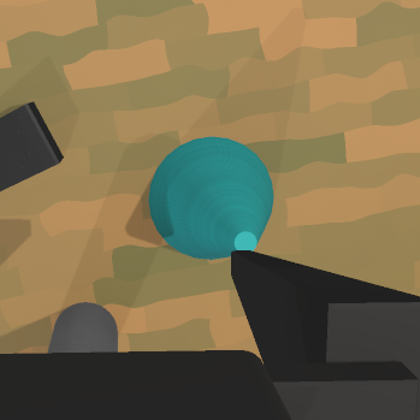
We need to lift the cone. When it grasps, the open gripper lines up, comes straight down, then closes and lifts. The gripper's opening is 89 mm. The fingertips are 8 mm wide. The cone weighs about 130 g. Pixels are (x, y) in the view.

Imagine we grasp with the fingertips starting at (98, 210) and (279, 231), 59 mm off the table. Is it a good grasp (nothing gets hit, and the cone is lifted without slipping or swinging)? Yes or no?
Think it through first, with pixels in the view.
Way in: clear.
The fingers overlap it by 21 mm from their tips.
Width at the pads: 27 mm
Once gripped, the pads press on it about 20° from head-on.
Weight: about 130 g
Center of mass: (219, 208), 1 mm horizontally from the middle of where it's gripped
The pads can hold that.
Answer: Yes
